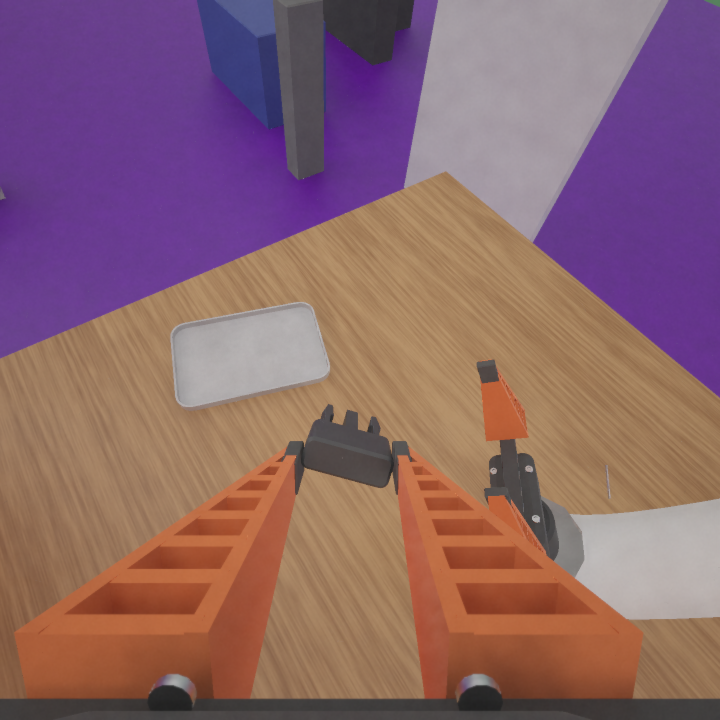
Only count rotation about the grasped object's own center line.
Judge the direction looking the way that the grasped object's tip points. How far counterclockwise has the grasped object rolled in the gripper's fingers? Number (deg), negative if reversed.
-16
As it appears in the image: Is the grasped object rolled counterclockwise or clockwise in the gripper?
Clockwise
